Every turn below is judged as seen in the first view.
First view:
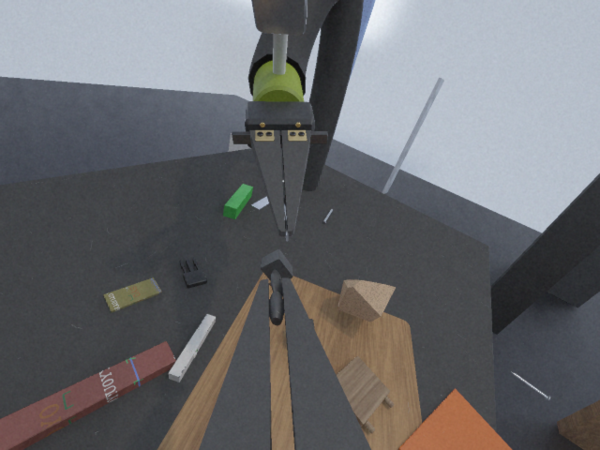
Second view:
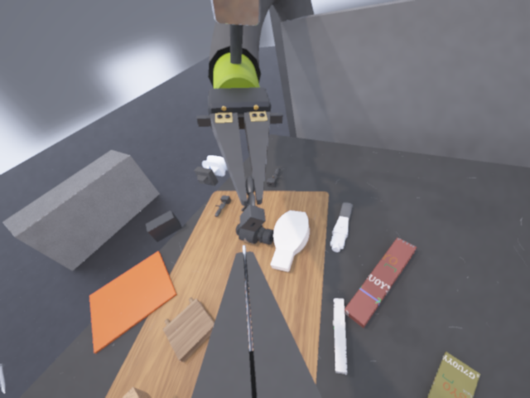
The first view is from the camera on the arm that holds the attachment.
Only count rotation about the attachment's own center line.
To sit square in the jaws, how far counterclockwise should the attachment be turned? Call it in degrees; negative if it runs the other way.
-30

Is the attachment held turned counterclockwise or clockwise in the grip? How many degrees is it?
Counterclockwise, 30 deg
